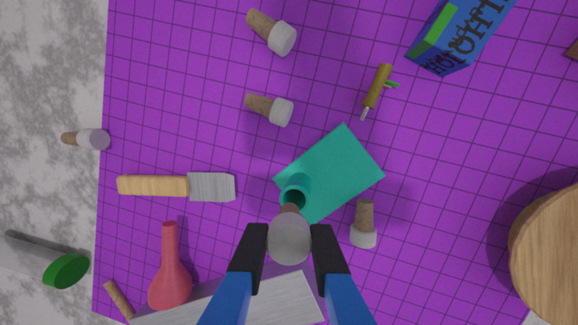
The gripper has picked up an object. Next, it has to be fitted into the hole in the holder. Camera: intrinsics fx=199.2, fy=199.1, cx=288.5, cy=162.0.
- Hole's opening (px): [294, 200]
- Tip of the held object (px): [289, 211]
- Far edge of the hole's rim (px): [290, 210]
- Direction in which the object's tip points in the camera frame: [0.01, -0.17, 0.99]
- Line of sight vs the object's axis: 23.8°
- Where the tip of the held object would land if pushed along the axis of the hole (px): [292, 204]
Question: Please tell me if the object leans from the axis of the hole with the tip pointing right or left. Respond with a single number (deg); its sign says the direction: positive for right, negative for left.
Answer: -7.6
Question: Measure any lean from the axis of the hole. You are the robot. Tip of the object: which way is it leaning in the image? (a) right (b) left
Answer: b
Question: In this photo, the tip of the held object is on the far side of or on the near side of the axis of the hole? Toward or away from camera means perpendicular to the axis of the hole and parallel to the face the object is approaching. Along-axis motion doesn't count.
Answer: Far side
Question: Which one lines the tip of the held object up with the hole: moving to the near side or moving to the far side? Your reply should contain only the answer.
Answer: Near side
